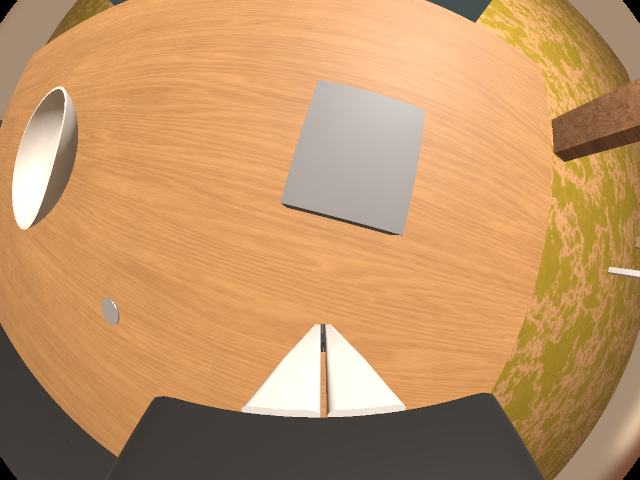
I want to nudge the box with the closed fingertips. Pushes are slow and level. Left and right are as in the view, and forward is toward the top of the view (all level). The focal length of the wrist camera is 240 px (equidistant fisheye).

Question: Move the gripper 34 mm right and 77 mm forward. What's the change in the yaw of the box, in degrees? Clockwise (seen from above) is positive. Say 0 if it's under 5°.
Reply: -17
